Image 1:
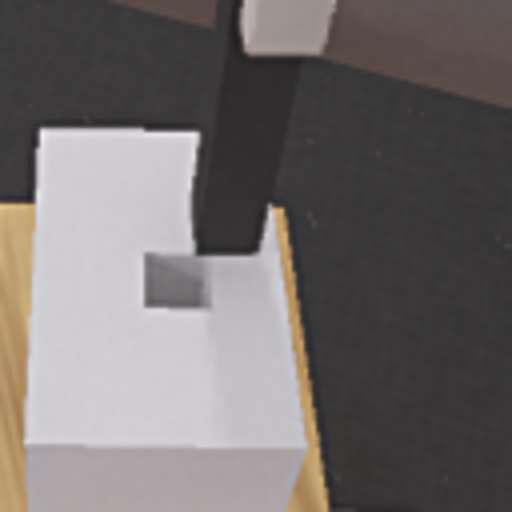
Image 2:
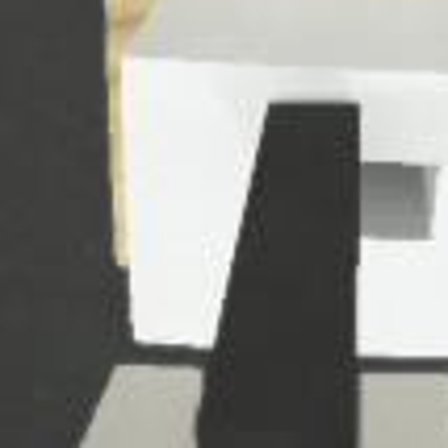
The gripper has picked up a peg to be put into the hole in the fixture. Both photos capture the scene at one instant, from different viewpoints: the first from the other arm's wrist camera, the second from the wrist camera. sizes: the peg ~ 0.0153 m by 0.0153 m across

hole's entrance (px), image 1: (177, 280)
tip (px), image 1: (223, 229)
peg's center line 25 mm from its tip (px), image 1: (235, 160)
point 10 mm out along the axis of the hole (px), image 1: (180, 255)
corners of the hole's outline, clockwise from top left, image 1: (142, 252), (208, 253), (213, 309), (144, 308)
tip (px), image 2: (314, 143)
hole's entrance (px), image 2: (391, 202)
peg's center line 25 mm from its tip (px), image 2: (306, 213)
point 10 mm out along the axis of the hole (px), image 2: (392, 229)
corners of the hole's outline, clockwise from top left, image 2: (348, 160), (439, 164), (432, 241), (344, 238)
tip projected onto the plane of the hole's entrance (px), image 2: (314, 138)
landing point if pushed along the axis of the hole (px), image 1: (222, 234)
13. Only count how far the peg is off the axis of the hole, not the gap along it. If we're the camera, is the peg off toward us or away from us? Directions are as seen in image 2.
toward us
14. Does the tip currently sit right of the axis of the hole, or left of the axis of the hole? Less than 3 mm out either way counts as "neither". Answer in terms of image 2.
left
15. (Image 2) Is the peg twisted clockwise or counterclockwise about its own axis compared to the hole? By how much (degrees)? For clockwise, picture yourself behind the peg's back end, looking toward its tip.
2° counterclockwise
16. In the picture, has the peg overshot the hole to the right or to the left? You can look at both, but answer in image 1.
It has overshot to the right.
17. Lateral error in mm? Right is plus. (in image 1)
8.9 mm
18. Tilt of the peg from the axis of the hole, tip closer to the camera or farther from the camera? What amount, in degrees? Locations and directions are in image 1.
0°
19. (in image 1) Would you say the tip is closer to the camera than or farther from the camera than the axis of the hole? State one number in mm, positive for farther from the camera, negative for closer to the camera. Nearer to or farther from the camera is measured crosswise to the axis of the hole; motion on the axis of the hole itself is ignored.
15.6
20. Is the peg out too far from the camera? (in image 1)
Yes
